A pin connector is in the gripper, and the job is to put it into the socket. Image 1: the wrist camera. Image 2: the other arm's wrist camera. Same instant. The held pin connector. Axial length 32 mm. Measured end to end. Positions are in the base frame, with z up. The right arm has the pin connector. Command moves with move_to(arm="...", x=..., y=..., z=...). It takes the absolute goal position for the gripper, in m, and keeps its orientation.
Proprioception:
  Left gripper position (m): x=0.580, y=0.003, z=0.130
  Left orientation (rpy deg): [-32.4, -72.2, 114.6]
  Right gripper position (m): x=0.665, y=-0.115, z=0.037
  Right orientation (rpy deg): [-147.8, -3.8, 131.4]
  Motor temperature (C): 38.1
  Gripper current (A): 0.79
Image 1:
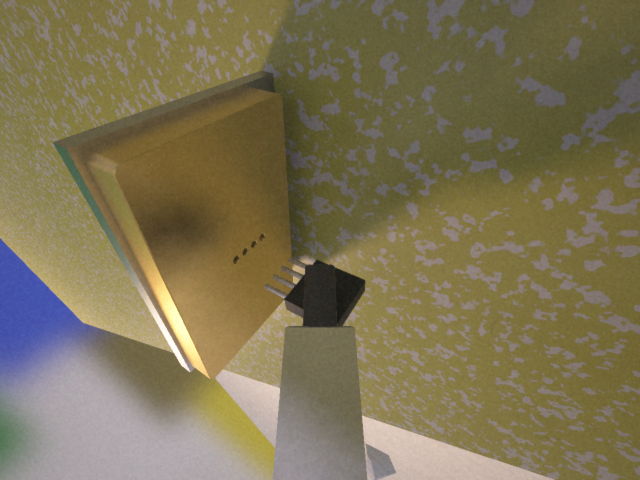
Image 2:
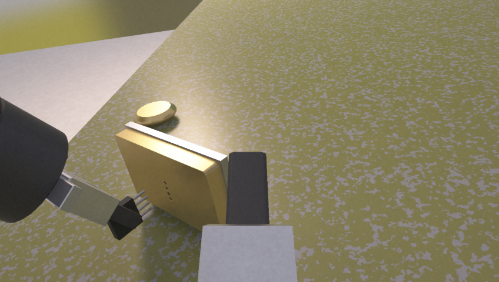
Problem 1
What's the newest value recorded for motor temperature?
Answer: 38.1 C
